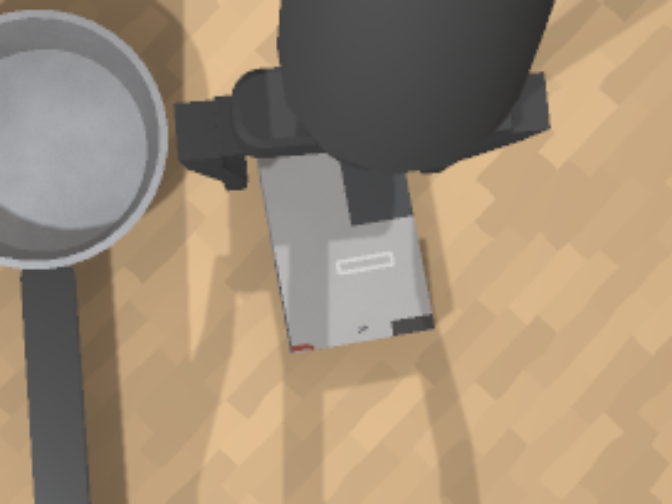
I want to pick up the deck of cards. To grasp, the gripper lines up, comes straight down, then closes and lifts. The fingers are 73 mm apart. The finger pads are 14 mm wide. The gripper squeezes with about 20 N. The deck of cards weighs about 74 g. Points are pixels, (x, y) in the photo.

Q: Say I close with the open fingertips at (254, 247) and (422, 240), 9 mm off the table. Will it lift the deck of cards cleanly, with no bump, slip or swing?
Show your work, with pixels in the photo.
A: Way in: clear.
The fingers overlap it by 8 mm from their tips.
Width at the pads: 63 mm
Once gripped, the pads press on it about 5° from head-on.
Weight: about 74 g
Center of mass: (343, 243), 1 mm horizontally from the middle of where it's gripped
The pads can hold that.
Answer: Yes
